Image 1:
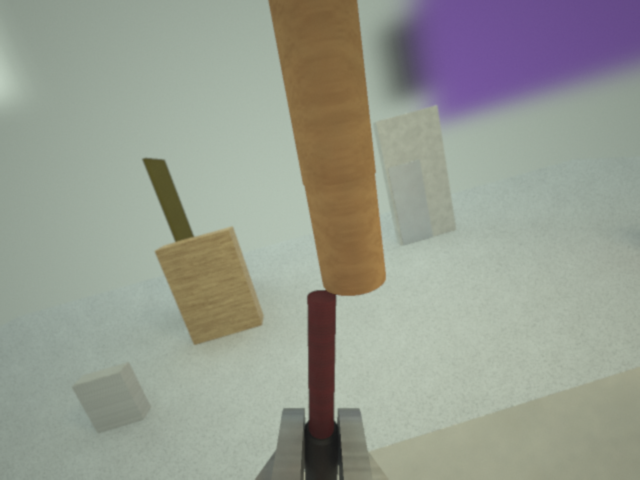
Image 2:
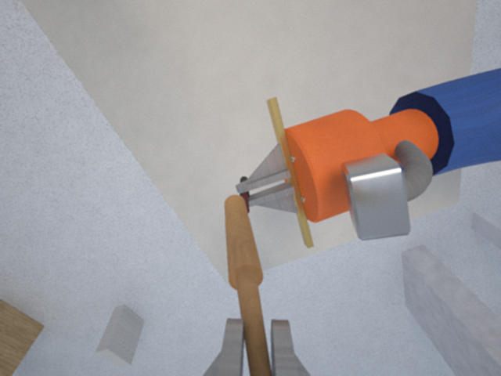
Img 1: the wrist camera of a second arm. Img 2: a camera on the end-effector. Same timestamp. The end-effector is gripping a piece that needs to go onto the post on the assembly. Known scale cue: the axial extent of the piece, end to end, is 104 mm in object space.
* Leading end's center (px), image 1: [354, 280]
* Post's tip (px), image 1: [321, 296]
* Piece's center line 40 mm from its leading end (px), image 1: [323, 72]
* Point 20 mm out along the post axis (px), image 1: [322, 195]
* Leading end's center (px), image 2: [234, 203]
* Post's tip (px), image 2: [245, 210]
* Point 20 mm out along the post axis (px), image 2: [245, 223]
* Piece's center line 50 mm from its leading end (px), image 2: [242, 255]
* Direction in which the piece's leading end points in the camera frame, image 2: [-0.13, -0.41, 0.90]
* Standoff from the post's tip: 1 mm
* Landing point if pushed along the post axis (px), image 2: [234, 203]
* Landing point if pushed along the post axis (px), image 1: [353, 285]

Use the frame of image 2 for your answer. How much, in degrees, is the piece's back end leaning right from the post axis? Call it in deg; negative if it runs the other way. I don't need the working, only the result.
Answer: 6

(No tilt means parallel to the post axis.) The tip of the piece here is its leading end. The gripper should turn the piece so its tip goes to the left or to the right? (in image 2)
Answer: So the tip goes to the right.

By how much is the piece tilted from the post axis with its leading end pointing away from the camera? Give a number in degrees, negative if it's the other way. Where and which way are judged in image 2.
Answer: -8

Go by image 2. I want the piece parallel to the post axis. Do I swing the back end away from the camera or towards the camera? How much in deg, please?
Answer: Towards, 8°

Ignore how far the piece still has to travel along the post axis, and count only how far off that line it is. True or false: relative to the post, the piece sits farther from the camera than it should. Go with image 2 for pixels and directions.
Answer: False

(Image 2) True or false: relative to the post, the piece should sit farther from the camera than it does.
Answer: True
